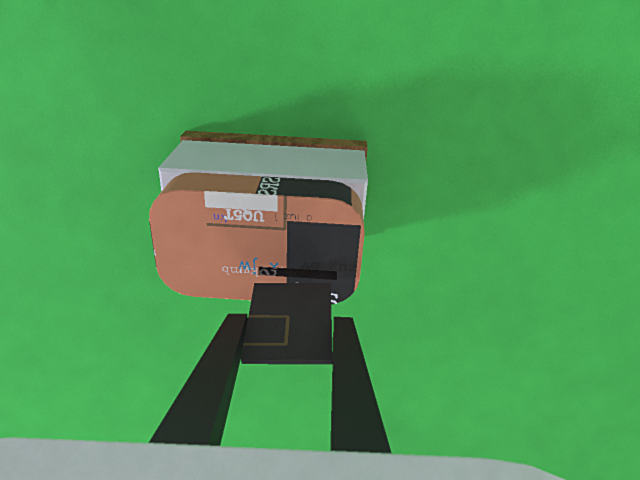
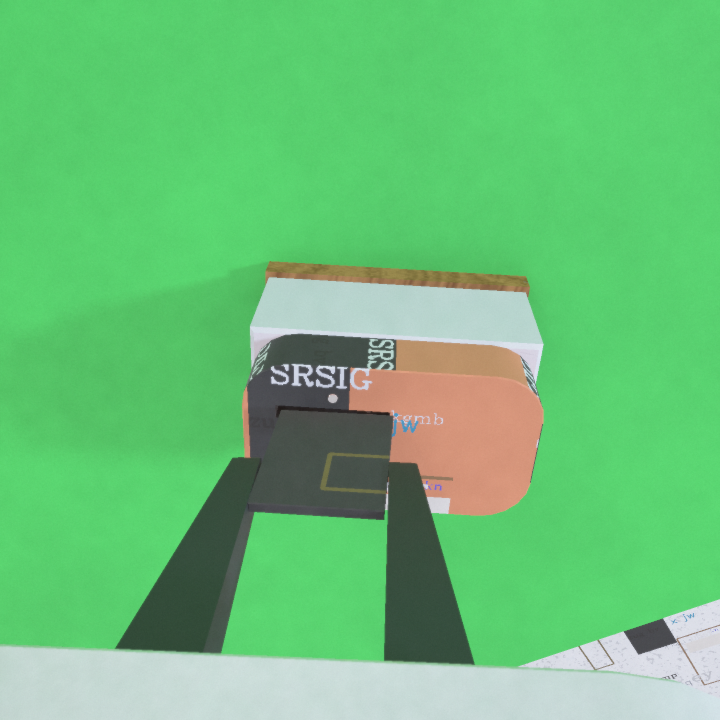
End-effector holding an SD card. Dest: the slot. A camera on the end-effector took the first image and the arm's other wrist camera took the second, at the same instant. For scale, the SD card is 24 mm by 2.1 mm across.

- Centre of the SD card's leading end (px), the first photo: [292, 285]
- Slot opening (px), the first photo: [297, 273]
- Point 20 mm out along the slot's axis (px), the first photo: [292, 312]
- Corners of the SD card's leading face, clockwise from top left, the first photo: [254, 282], [330, 282], [330, 287], [254, 287]
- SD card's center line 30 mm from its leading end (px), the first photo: [287, 356]
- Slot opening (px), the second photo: [332, 414]
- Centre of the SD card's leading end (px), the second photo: [337, 416]
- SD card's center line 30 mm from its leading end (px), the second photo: [316, 504]
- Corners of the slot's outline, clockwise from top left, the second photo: [274, 405], [390, 412], [389, 424], [275, 417]
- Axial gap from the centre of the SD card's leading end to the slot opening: 3.6 mm
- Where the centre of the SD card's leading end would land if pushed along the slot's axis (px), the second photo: [338, 406]
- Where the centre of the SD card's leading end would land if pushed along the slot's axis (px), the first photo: [293, 278]

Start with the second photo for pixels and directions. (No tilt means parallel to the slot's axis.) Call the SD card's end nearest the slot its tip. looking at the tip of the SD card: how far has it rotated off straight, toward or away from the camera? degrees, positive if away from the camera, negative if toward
+3°

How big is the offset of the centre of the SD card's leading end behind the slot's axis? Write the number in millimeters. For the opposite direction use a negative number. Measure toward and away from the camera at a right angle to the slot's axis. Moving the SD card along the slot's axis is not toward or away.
-2.3

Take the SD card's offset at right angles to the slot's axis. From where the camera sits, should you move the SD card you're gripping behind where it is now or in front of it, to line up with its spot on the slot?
Behind

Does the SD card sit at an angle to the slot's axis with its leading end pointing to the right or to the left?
Right

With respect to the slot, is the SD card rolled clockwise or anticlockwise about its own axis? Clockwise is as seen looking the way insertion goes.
Anticlockwise

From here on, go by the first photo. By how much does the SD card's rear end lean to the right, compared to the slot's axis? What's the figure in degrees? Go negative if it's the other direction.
3

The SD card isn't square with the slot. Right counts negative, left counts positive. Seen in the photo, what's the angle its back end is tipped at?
-3°

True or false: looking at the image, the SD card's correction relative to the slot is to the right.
True
